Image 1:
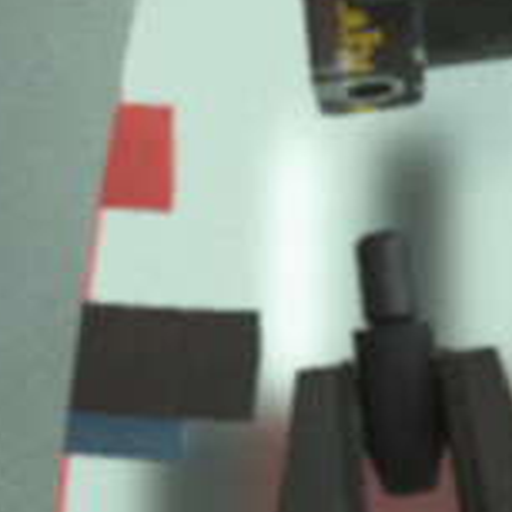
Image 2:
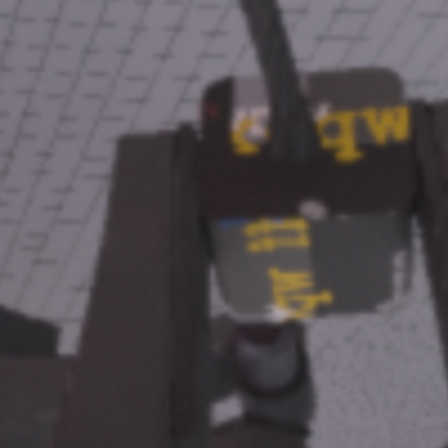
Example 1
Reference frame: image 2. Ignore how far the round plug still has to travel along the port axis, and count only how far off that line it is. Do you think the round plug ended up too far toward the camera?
No
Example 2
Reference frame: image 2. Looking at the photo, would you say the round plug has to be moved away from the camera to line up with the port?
No
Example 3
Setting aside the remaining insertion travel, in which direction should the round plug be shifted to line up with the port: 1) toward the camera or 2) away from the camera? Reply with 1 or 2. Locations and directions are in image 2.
1
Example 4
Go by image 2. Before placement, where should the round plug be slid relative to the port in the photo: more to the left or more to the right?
It should be slid more to the right.
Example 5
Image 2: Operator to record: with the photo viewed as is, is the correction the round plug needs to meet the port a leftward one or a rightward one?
Rightward
